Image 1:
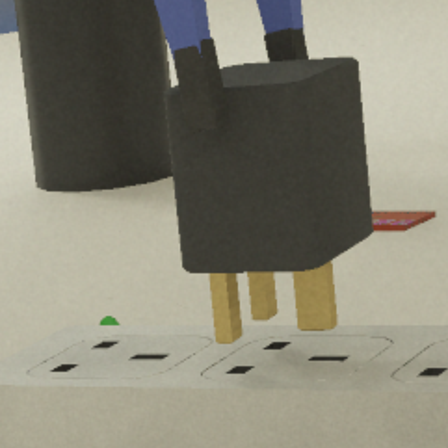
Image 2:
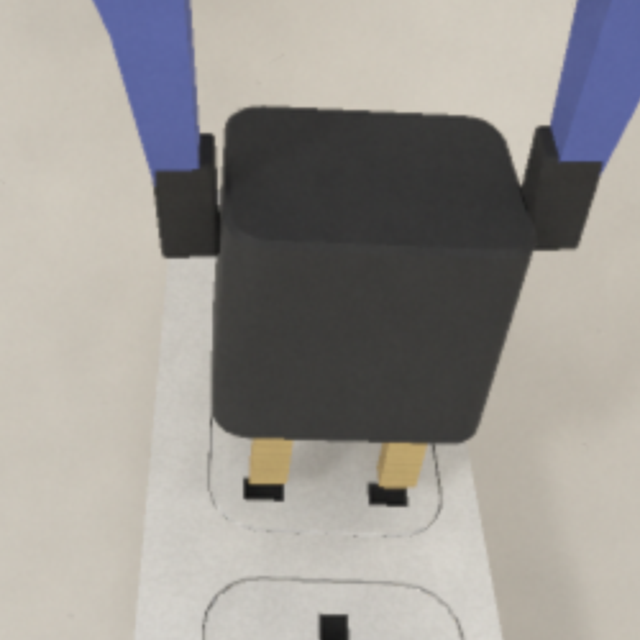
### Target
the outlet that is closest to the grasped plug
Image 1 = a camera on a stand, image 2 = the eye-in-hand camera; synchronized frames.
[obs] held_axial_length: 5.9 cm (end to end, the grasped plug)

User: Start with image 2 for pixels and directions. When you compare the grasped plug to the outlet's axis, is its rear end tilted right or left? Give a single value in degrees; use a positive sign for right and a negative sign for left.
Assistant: 0

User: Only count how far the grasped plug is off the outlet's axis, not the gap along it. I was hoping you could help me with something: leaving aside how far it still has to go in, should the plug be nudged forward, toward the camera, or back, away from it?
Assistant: back

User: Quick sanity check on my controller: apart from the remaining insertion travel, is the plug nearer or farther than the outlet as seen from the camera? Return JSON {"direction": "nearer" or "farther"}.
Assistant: {"direction": "nearer"}

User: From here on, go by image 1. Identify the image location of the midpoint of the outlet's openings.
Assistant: [297, 358]

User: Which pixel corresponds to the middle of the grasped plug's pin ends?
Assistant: [286, 329]

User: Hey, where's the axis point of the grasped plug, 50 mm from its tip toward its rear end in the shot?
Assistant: [265, 112]

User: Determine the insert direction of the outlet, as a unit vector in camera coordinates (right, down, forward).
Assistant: [0.13, 0.97, 0.19]

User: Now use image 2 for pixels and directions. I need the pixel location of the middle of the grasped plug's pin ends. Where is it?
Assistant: [328, 433]

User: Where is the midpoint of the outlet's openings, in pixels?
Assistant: [323, 448]

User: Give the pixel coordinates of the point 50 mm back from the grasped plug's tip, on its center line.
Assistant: [366, 219]

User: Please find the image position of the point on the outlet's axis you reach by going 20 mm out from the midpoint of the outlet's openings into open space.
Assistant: [336, 375]

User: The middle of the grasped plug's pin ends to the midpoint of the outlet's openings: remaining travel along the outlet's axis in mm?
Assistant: 6.8 mm

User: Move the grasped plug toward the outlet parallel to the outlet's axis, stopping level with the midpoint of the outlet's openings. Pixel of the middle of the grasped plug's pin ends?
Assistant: [323, 457]

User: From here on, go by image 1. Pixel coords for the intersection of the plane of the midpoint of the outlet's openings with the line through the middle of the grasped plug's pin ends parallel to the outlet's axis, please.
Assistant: [289, 357]

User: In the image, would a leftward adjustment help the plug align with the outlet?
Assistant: No

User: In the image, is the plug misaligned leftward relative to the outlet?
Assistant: Yes

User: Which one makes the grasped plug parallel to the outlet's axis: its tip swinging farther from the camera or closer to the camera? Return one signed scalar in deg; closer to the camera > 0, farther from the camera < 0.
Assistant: 0
